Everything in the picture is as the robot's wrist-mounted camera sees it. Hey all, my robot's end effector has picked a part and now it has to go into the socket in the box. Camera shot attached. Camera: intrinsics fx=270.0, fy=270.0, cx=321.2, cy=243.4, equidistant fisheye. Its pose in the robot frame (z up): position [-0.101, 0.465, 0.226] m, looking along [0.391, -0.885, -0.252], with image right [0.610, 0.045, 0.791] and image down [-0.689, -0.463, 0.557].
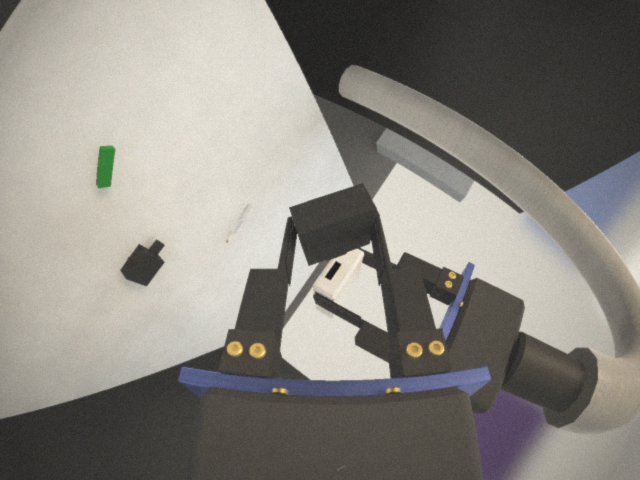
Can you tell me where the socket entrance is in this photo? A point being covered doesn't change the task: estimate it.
(333, 270)
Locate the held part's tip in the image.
(335, 254)
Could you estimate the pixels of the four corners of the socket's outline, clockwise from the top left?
(335, 260), (342, 264), (330, 280), (324, 277)
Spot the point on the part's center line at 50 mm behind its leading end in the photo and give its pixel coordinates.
(332, 214)
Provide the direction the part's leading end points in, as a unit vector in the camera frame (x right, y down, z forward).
[0.07, 0.44, 0.90]
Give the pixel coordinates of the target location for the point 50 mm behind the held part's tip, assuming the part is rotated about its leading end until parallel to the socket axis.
(337, 207)
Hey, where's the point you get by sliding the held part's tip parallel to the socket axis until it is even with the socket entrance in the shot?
(335, 262)
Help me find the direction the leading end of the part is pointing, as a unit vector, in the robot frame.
[0.09, -0.99, 0.08]
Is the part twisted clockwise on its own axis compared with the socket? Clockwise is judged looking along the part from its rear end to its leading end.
yes
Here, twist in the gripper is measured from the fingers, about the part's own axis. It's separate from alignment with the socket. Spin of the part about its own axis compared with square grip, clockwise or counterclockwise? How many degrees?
counterclockwise, 20°
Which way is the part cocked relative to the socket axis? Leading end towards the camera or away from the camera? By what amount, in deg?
away, 5°
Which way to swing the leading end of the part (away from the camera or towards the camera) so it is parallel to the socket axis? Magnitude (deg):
towards, 5°
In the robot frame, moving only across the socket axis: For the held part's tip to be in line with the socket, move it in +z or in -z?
+z
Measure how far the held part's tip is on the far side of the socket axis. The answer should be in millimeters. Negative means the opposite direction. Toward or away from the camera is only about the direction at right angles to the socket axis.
6.0
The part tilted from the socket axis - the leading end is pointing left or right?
right
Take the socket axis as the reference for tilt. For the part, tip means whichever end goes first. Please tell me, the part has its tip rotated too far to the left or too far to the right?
Too far to the right.
